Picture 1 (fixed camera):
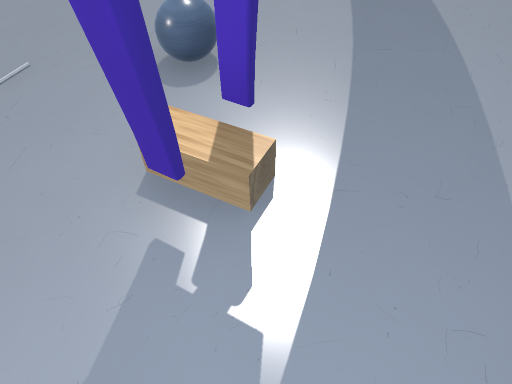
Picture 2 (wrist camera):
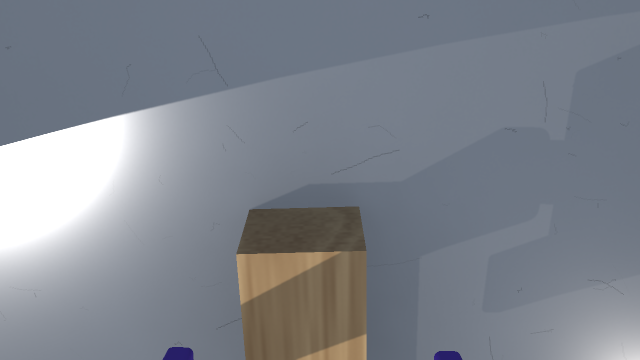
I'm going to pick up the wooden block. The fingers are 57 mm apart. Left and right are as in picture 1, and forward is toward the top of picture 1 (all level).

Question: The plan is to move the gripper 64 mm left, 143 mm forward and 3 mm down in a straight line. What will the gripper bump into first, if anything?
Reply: The ball
